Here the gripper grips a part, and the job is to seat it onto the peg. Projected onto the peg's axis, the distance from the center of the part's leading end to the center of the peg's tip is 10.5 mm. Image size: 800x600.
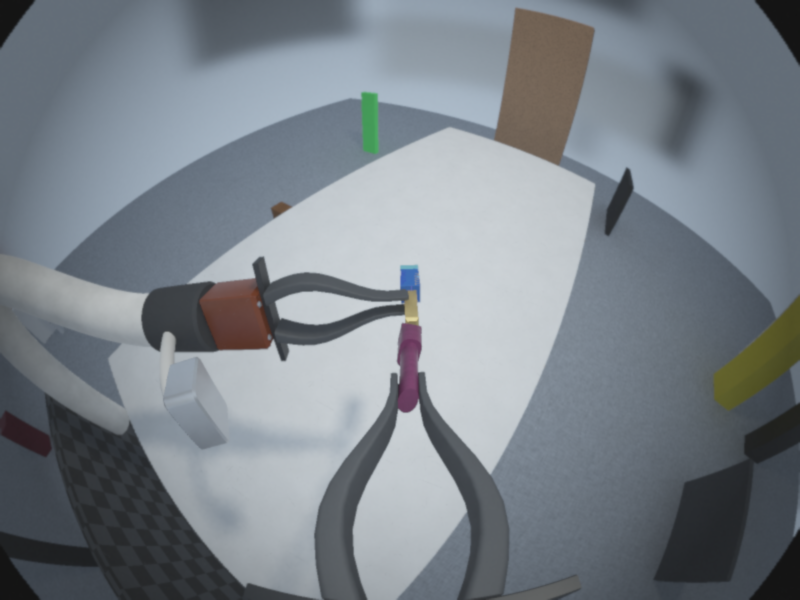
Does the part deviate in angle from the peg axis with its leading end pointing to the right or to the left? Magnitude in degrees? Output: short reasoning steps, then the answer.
Leading end at [409, 332]
50 mm back along its center line: [408, 376]
If it were straight, that would be at [411, 380]
The difference has a component of 2.3 px to the left
At about 1.69 px/mm, that's 2.3 / 1.69 = 1.4 mm
Its rear end leans asin(1.4 / 50) = 2° that way, so its leading end points to the right
Answer: right, 2 deg
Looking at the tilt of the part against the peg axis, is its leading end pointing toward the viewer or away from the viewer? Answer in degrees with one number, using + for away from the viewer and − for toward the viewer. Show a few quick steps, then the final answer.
Leading end at [409, 332]
50 mm back along its center line: [408, 376]
If it were straight, that would be at [411, 380]
The difference has a component of 4.3 px toward the viewer
At about 1.19 px/mm, that's 4.3 / 1.19 = 3.6 mm
Its rear end leans asin(3.6 / 50) = 4° that way, so its leading end points away from the viewer
Answer: 4
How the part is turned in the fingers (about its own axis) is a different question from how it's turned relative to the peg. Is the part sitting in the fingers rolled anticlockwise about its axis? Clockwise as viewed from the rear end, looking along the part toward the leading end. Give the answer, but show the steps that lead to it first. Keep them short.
Across its leading end, its midline runs from [399, 330] to [419, 334]
Square in the fingers, that would run from [399, 332] to [419, 332]
So it's rolled about 13° clockwise
Answer: no
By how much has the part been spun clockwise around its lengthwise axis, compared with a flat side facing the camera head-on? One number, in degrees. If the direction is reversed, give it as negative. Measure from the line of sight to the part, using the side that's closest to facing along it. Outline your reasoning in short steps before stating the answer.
Across its leading end, its midline runs from [399, 330] to [419, 334]
Square to the camera, that would run from [399, 332] to [419, 332]
So it's rolled about 11° clockwise
Answer: 11
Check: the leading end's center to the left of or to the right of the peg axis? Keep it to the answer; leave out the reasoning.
left
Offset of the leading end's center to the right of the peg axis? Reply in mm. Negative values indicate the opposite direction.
-1.9
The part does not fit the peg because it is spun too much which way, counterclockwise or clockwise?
clockwise
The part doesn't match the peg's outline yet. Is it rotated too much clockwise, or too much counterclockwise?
It's rotated too much clockwise.
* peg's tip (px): [412, 324]
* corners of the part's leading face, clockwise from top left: [401, 322], [422, 325], [417, 342], [397, 339]
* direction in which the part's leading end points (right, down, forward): [0.06, -0.41, 0.91]
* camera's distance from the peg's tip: 22.2 cm
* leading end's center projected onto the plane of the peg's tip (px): [409, 324]
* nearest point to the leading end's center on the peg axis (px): [412, 332]
